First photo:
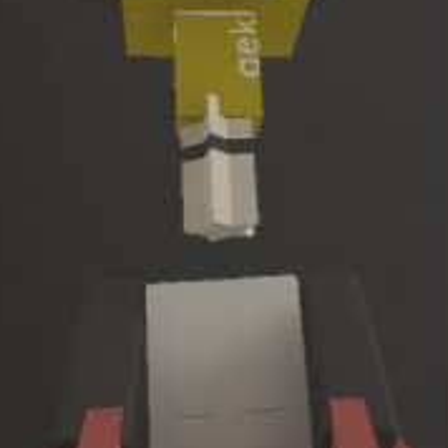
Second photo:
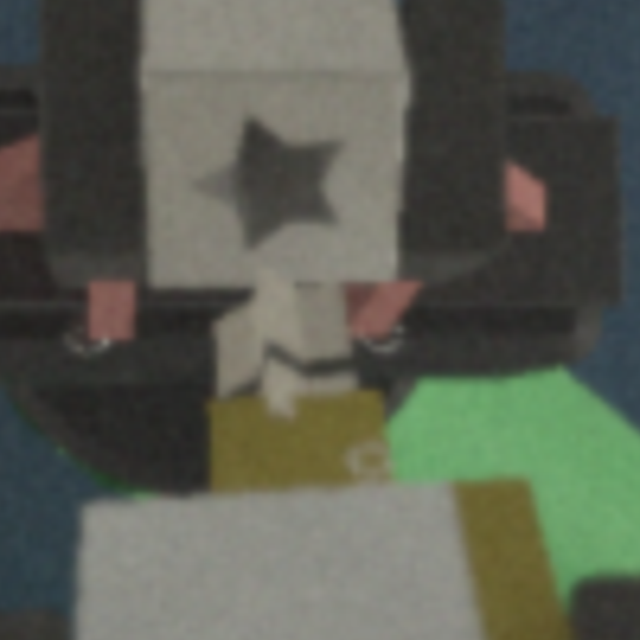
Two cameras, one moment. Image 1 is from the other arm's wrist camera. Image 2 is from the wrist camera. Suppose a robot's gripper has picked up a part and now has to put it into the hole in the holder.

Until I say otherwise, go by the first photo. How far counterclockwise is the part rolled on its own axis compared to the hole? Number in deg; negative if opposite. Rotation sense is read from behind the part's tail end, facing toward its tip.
3
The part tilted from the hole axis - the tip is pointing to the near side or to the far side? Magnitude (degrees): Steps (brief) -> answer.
Tip at (223, 231)
30 mm back along its center line: (214, 49)
If it were straight, that would be at (212, 46)
The difference has a component of 3.6 px to the far side
At about 3.11 px/mm, that's 3.6 / 3.11 = 1.2 mm
Its tail end leans asin(1.2 / 30) = 2° that way, so its tip points to the near side
Answer: near side, 2°
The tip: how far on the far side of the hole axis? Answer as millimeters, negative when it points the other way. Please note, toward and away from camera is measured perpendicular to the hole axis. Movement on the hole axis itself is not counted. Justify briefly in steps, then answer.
The first photo: tip at (223, 231), hole at (220, 291)
The second photo: tip at (284, 316), hole at (274, 184)
Let g be the gap along the axis, d the offset away from the first photo's camera, and s the offset to the right in the first photo
s ≈ 1.0 mm
In the first photo it looks 8.4 mm out along the axis: 0.99 g - 0.16 d = 8.4
In the second photo it looks 10.8 mm out along the axis: 0.52 g - 0.85 d + 0.09 s = 10.8
Solving: g = 7.2 mm, d = -8.2 mm
Answer: -8.2
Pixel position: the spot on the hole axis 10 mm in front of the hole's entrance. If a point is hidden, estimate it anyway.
(216, 227)
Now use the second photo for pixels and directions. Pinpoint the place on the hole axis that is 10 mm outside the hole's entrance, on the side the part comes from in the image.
(278, 251)
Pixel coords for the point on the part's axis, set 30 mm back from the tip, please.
(308, 558)
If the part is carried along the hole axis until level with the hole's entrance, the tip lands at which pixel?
(281, 267)
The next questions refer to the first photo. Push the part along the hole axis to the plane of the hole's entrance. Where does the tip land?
(226, 281)
